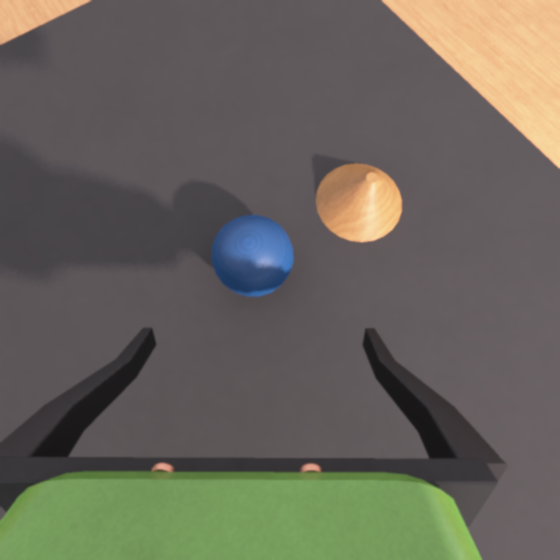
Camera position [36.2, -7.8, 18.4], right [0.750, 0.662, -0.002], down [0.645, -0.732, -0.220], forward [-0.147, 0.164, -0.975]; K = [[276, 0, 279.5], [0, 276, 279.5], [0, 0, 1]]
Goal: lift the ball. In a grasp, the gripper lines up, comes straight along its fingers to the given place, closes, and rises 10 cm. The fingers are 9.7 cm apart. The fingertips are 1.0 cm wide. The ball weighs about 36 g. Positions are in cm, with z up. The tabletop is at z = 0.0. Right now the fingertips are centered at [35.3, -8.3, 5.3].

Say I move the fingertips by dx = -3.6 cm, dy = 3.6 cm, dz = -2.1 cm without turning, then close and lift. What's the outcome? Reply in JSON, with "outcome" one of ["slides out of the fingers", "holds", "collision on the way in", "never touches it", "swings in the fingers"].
{"outcome": "holds"}

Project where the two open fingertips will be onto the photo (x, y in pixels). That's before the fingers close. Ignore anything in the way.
[173, 248] and [341, 248]

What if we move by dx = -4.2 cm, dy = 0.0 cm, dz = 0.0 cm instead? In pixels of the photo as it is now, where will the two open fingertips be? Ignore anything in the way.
[96, 278] and [295, 279]

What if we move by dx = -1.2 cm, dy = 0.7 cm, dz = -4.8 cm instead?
[182, 317] and [333, 317]

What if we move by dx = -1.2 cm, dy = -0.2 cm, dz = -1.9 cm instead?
[151, 325] and [333, 325]
